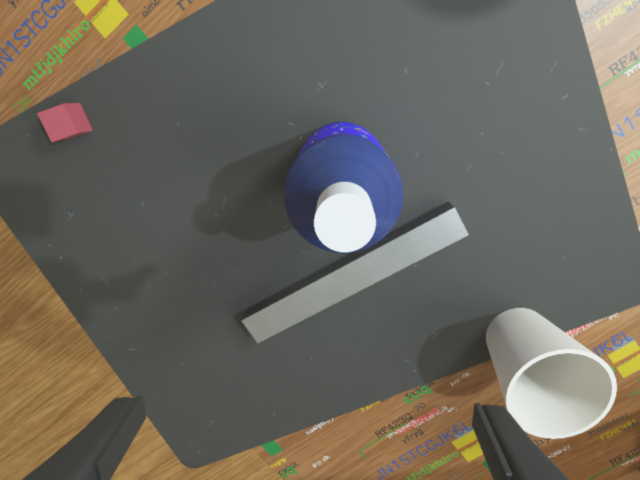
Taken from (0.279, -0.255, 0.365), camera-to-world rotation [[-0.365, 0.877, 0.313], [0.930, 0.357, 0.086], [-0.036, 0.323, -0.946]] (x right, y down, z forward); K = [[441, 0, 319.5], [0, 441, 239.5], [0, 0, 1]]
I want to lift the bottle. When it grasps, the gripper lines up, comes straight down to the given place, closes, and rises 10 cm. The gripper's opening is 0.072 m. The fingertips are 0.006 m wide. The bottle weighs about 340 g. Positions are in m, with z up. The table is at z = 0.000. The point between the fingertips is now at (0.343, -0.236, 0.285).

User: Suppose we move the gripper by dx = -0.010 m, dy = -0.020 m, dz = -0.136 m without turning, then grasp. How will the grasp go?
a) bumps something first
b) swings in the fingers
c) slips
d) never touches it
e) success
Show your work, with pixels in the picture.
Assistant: Open fingertips: (222, 193) and (365, 194)
Their height above the table: 0.149 m
Way in: a finger hits the bottle at (369, 210).
Answer: a
